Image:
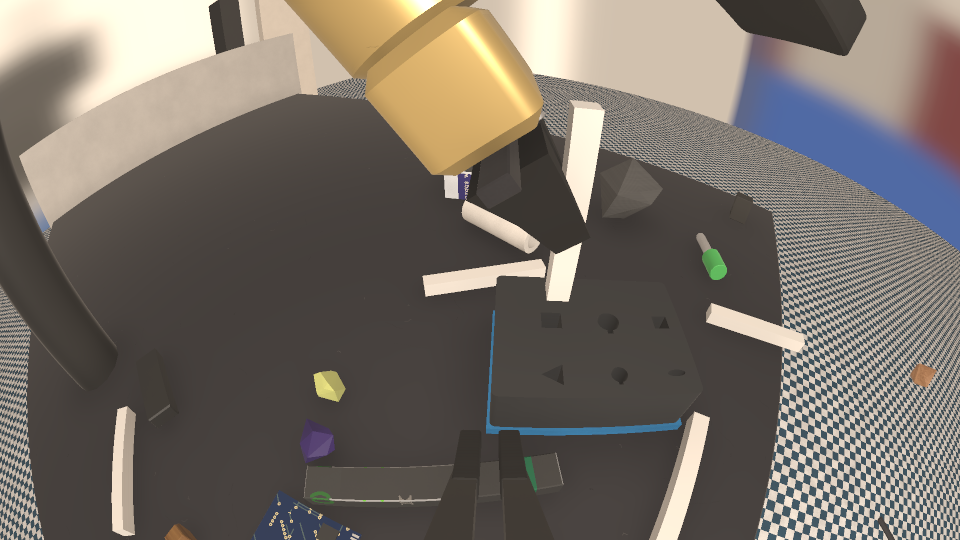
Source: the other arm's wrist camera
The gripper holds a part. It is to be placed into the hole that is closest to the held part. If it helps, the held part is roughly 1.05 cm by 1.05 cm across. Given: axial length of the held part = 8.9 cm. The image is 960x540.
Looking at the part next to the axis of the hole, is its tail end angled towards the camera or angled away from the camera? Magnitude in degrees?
0.0°

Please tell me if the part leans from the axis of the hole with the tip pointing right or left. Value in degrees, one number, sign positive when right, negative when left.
0.0

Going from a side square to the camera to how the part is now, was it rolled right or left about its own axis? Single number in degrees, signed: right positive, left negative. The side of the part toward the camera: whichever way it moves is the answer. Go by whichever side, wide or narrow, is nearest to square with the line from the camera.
12.8

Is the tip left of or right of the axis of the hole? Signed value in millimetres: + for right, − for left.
0.0

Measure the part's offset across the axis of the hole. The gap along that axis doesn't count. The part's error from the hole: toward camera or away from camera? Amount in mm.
Toward camera, 4.5 mm.

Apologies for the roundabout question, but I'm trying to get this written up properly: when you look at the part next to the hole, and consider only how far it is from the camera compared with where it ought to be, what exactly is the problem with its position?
It's too close to the camera

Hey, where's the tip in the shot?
[556, 293]

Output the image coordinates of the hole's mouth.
[551, 320]

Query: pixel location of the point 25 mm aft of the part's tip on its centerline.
[564, 251]

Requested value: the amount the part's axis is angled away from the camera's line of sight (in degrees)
47.1

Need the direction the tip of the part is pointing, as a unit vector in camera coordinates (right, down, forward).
[0.00, 0.76, 0.65]

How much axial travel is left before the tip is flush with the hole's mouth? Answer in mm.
24.0 mm

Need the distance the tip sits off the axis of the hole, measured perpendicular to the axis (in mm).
4.5
